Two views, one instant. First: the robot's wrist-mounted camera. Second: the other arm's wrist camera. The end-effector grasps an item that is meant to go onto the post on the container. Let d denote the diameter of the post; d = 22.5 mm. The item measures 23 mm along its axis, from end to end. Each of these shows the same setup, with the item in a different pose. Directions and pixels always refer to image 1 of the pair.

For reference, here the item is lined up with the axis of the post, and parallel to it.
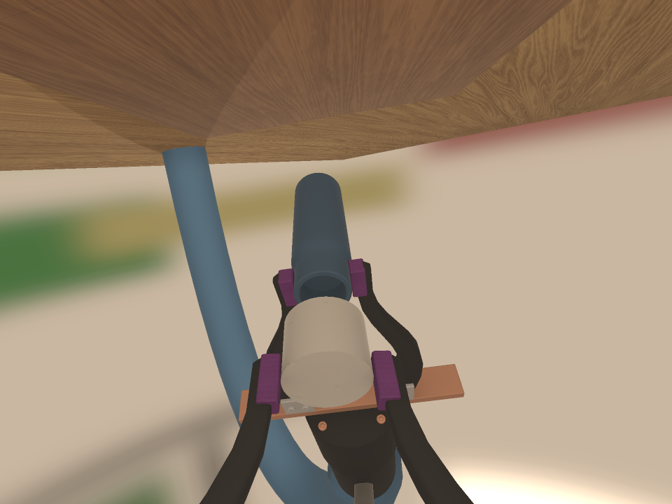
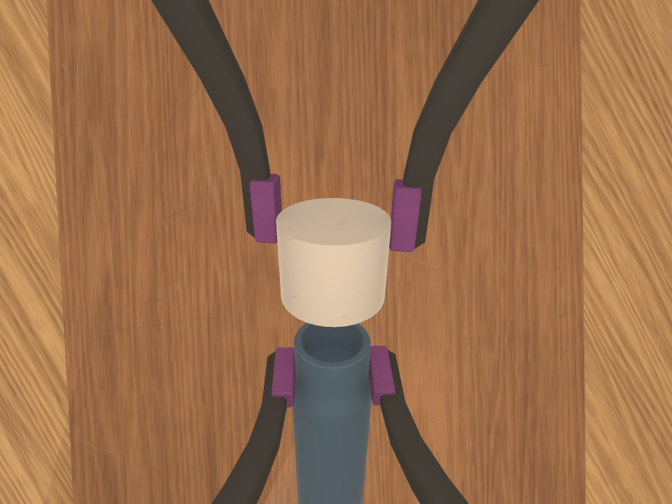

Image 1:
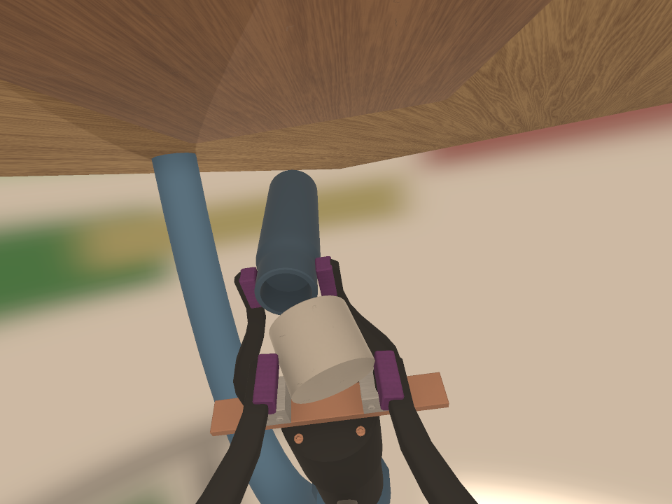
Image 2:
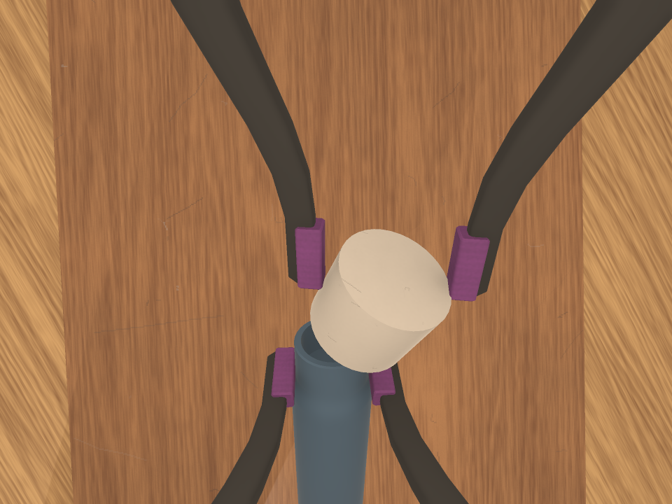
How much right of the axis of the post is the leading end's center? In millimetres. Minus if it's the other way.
7.9

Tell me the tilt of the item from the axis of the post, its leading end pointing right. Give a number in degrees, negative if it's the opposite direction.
-22

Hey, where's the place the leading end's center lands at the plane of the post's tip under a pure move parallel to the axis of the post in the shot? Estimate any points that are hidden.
(308, 300)

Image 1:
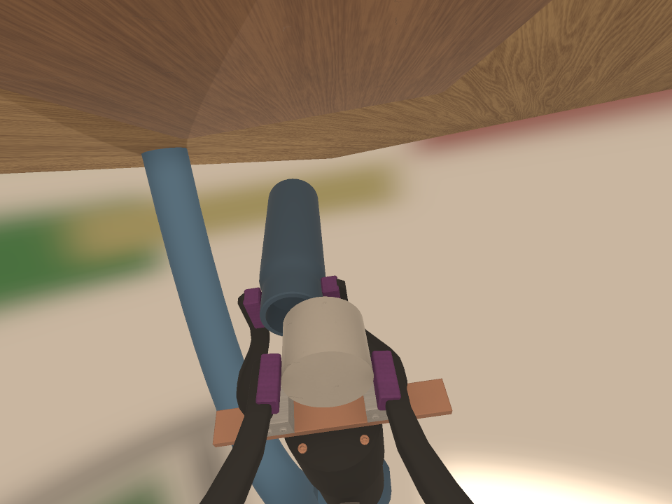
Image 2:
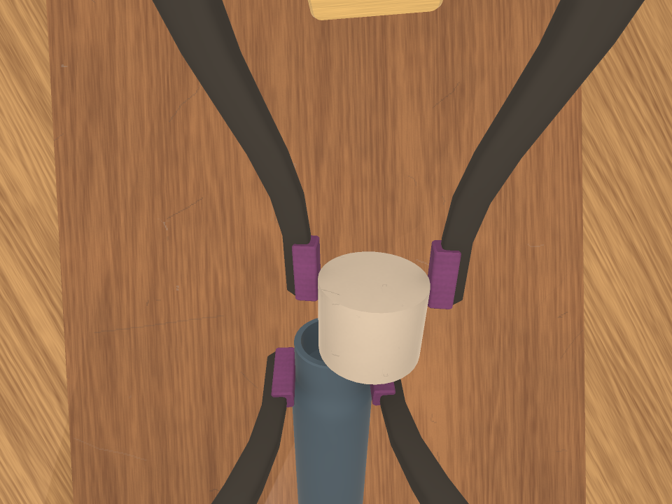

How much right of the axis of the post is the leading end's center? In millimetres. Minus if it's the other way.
10.6

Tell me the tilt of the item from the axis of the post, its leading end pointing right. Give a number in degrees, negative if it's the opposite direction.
0

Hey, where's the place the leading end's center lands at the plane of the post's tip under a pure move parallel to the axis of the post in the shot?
(323, 321)
